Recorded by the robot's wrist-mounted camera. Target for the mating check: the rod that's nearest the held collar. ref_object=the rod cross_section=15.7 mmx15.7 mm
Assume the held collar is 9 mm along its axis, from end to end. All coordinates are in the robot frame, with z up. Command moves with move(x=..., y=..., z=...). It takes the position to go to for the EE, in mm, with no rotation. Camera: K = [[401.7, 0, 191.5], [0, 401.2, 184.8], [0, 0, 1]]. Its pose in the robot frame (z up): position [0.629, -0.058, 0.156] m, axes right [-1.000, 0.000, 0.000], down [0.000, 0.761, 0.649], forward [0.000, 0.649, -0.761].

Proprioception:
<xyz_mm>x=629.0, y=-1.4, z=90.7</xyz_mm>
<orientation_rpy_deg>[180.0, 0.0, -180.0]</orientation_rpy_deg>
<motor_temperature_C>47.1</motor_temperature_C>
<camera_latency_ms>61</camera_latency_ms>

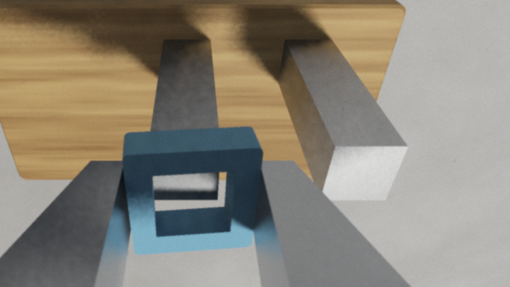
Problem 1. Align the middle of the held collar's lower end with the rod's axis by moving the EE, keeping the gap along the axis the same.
move(x=630.2, y=-0.8, z=90.7)
